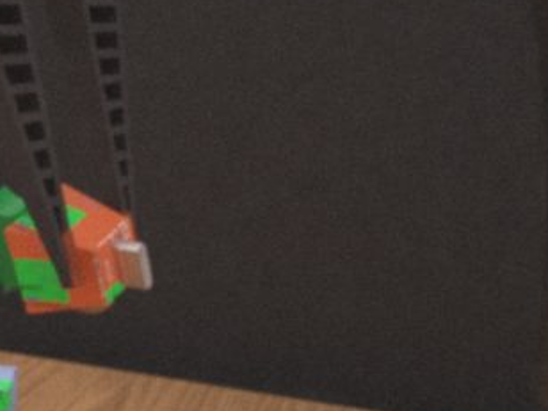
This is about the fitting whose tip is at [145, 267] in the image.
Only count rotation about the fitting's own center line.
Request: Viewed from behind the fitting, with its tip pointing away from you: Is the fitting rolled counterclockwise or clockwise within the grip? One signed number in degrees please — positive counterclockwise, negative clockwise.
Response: -19
